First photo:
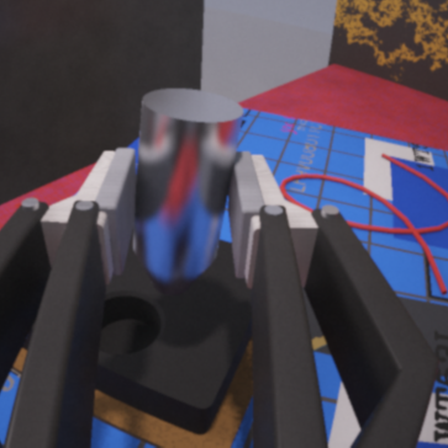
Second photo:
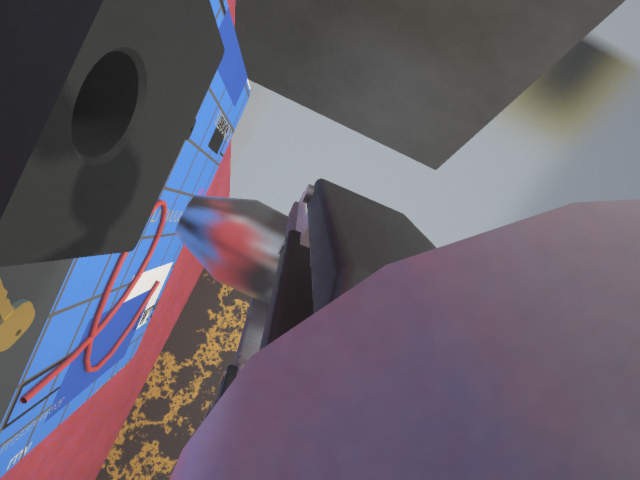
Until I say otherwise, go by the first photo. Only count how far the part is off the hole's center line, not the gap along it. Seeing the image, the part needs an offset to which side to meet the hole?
The left
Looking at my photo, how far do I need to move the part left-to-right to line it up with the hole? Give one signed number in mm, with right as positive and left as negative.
-21.7 mm
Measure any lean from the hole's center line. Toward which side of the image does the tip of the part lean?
Left
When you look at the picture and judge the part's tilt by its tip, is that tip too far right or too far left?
The tip is too far left.
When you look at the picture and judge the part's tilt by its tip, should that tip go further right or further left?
The tip should go further right.
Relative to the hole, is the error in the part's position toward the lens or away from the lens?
Toward the lens
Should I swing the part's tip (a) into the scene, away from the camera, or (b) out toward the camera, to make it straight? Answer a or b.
a
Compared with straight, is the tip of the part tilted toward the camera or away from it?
The tip is tilted 4° toward the camera.
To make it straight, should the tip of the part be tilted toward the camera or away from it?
The tip should be tilted 4° away from the camera.
